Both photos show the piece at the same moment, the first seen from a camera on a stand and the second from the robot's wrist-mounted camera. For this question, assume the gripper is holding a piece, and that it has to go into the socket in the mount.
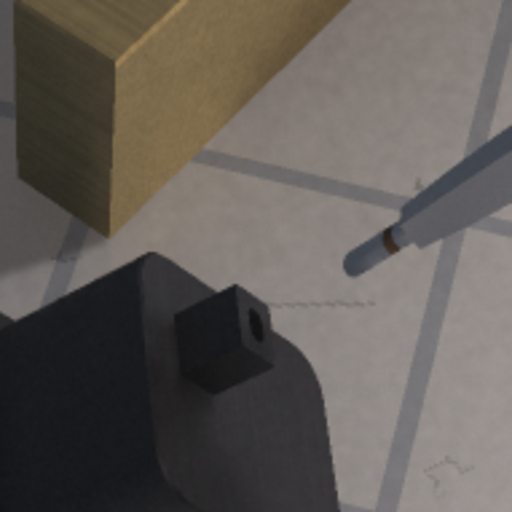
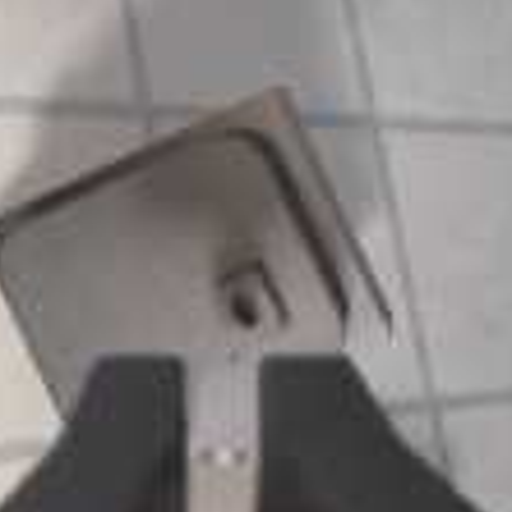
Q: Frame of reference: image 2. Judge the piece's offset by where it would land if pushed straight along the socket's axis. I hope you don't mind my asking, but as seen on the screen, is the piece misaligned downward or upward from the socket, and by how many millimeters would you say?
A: Downward, 4 mm

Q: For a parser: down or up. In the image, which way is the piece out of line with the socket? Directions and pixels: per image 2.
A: down

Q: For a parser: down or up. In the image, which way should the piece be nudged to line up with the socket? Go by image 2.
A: up

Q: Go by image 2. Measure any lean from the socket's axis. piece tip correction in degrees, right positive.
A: 5

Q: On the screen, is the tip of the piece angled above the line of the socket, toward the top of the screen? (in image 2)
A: Yes

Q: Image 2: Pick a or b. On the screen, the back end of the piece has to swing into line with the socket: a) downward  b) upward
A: b

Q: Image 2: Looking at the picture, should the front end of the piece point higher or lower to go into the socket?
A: lower

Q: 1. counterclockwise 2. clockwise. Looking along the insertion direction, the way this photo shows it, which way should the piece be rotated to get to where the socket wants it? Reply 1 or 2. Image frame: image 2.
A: 1

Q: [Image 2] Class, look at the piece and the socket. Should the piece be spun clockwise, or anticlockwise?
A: anticlockwise

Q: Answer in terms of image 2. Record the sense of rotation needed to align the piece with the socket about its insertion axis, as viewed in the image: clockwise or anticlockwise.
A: anticlockwise

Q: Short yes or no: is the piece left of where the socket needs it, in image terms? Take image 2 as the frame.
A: Yes
